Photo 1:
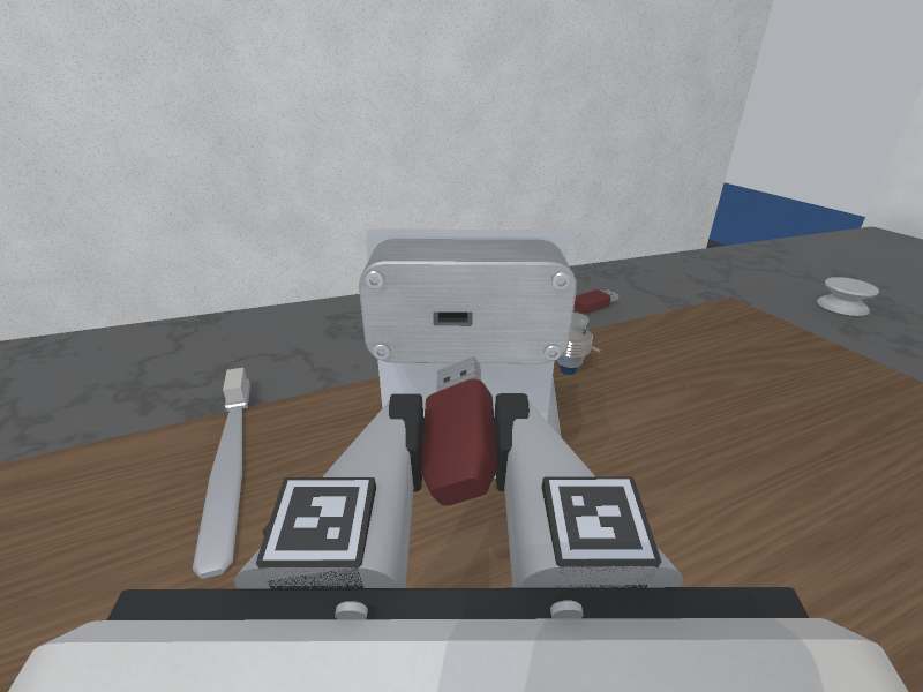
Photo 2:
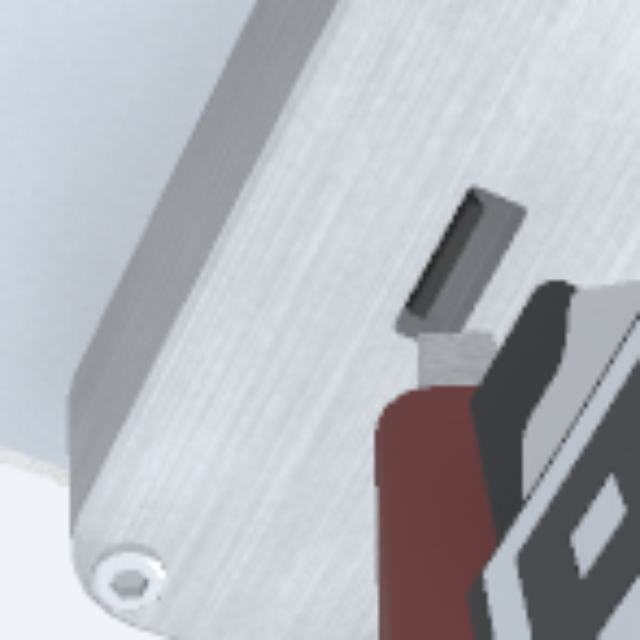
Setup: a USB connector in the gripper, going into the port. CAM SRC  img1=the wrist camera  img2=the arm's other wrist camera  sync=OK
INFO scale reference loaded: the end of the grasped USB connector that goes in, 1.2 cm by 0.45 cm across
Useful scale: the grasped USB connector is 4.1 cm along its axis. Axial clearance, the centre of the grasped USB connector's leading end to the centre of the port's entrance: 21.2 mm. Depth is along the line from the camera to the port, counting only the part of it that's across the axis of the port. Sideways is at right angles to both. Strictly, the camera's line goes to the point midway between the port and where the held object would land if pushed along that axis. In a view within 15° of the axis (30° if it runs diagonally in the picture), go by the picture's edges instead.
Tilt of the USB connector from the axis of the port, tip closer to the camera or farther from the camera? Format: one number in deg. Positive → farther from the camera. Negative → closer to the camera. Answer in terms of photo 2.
7
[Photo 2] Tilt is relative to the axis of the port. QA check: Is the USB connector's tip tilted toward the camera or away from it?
The tip is tilted 7° away from the camera.
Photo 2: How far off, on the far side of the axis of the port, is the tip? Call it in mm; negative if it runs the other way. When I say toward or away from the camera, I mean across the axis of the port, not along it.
-2.6
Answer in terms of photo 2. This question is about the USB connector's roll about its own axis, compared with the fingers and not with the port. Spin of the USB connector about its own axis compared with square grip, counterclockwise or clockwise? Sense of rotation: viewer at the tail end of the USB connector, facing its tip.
Counterclockwise
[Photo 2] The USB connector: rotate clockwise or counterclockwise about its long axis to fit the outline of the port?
Clockwise
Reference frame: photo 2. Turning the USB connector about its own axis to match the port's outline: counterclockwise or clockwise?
Clockwise
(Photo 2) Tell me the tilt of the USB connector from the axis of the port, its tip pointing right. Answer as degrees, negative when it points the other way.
6
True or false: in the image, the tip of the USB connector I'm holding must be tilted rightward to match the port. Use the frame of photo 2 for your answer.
False
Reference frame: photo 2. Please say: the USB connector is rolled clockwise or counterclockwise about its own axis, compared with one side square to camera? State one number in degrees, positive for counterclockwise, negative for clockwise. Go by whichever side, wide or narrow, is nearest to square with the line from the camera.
-9
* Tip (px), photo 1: (458, 367)
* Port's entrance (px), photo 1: (452, 319)
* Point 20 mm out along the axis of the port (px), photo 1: (451, 350)
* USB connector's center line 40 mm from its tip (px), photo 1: (459, 488)
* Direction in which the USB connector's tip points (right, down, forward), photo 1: [0.00, -0.64, 0.77]
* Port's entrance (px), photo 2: (460, 270)
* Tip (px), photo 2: (455, 421)
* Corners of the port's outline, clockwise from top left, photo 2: (470, 183), (530, 209), (449, 353), (390, 330)
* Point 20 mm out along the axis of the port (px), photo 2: (536, 407)
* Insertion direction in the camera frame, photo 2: [-0.15, -0.28, 0.95]
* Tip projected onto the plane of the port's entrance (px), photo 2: (386, 272)
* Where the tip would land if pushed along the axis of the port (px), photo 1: (459, 332)
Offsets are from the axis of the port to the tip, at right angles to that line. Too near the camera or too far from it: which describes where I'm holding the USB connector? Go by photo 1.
Too far from it.
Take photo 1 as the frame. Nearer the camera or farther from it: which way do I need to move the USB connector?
Nearer the camera.
